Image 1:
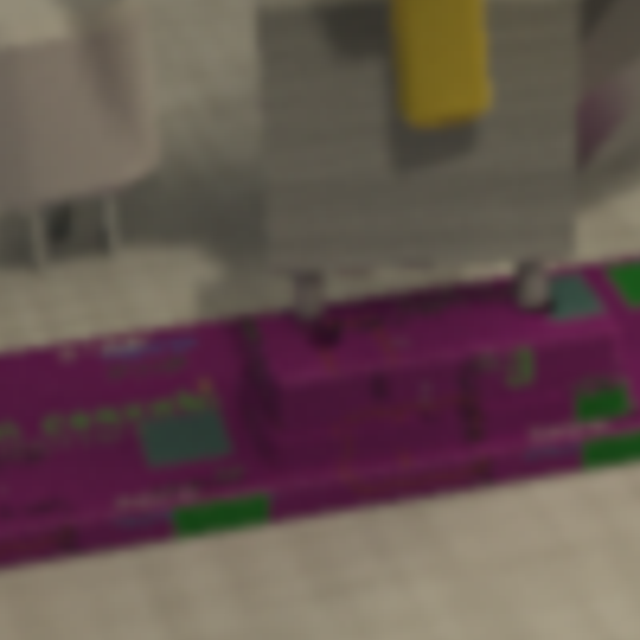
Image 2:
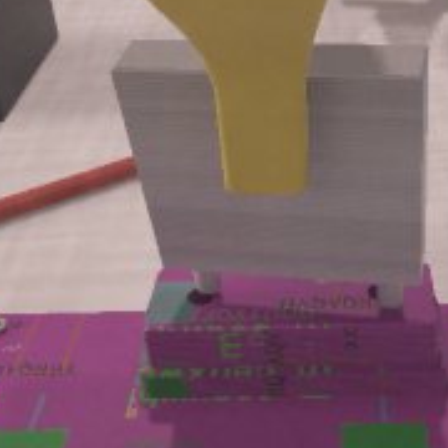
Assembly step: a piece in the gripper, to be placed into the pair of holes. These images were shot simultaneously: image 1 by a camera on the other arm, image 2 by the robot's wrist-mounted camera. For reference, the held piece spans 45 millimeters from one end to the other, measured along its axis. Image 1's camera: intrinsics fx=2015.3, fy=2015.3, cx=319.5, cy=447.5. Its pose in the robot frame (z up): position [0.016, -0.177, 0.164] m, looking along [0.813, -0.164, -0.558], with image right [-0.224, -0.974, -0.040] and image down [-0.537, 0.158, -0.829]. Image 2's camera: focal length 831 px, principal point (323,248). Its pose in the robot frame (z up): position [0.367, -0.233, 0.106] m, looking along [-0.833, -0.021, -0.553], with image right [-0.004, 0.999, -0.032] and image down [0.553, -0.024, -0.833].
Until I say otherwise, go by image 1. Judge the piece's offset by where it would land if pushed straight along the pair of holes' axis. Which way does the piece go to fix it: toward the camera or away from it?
Toward the camera, 1.5 mm.

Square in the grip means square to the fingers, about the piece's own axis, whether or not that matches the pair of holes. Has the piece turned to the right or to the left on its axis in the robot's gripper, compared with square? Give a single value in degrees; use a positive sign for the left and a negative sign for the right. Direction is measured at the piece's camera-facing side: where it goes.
10

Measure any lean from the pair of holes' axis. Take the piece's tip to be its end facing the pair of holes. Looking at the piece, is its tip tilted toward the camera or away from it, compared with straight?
toward

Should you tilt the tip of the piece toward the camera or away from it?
away

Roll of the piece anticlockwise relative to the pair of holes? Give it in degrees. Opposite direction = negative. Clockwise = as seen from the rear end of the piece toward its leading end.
-10

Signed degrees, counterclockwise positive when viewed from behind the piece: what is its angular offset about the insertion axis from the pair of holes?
-10
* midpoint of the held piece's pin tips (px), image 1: (420,309)
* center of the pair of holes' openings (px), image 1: (432,322)
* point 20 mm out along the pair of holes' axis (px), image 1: (431,194)
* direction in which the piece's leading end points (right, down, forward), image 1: [0.04, 0.90, 0.43]
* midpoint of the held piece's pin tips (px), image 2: (298,294)
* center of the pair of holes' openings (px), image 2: (291,293)
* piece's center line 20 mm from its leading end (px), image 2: (286,201)
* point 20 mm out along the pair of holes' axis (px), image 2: (284,192)
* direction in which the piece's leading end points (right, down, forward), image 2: [0.07, 0.74, 0.66]
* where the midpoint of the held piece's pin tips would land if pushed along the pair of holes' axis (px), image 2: (298,300)
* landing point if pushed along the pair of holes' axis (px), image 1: (420,317)

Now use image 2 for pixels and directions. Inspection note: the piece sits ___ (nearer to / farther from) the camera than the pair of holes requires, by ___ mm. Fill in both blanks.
Nearer to, 2.0 mm
